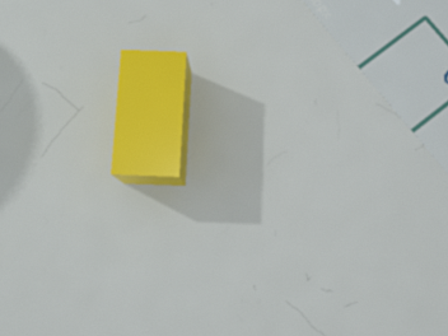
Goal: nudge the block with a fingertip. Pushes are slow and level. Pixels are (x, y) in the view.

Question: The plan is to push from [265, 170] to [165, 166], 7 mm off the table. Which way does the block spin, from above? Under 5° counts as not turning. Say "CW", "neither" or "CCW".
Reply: CW
